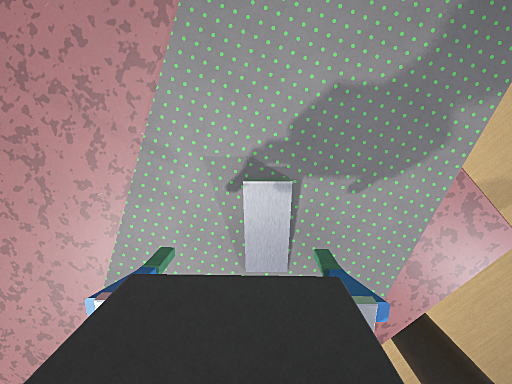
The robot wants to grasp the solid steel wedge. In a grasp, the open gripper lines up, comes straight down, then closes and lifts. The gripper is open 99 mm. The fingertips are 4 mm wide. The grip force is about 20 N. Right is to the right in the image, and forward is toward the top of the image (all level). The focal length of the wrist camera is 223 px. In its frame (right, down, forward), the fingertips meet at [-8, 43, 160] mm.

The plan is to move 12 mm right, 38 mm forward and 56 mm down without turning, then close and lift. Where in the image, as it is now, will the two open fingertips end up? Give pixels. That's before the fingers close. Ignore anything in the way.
[207, 185] and [314, 186]

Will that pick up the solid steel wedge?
Yes
